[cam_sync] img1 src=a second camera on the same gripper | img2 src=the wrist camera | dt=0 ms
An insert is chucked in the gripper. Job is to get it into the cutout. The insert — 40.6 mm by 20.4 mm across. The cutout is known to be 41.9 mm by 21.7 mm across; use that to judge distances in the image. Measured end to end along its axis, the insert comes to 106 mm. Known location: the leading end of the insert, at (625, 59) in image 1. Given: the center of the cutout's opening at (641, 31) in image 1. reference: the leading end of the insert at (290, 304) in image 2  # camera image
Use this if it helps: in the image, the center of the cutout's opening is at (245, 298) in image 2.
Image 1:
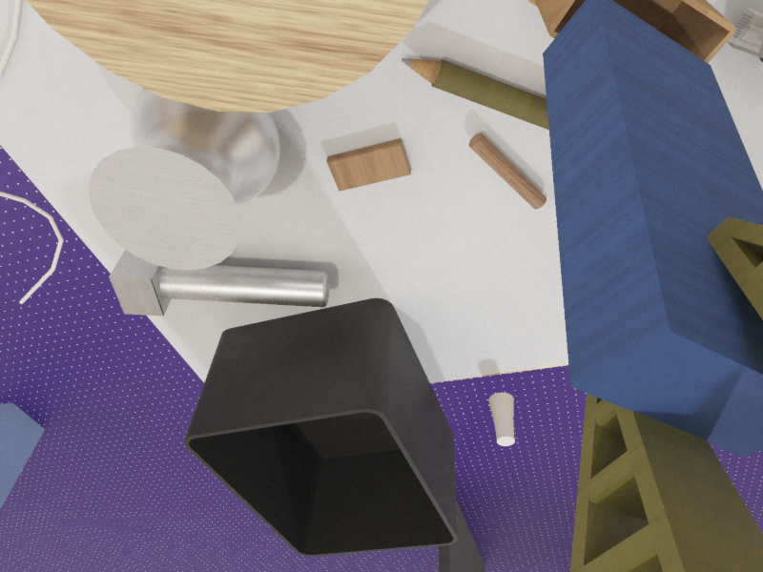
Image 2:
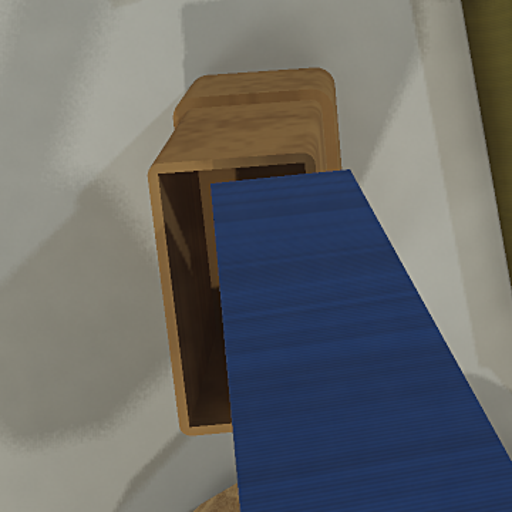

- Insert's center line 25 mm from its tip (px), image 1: (638, 112)
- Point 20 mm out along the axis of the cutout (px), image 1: (662, 60)
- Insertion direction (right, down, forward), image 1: [0.06, -0.68, 0.73]
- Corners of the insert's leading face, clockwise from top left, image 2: (210, 183), (350, 169), (364, 415), (233, 436)
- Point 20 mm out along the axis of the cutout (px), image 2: (230, 359)
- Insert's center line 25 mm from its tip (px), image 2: (310, 382)
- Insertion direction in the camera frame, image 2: [-0.08, -0.23, 0.97]
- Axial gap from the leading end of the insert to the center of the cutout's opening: 3.5 mm
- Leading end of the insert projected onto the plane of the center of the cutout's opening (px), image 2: (292, 295)
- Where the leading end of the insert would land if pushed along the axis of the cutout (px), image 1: (622, 54)

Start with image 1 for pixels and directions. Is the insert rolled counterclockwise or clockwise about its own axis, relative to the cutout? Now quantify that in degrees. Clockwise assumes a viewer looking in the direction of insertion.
1 degree clockwise

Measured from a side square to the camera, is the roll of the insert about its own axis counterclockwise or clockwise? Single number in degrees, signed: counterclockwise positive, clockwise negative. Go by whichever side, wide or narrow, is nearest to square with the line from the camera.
34

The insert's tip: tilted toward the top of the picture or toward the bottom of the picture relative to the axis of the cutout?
Up

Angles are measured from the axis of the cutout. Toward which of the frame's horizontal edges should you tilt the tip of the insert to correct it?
Toward the bottom edge

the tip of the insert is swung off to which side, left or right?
right

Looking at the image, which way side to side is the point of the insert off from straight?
Right

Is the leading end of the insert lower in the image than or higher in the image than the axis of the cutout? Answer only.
Lower
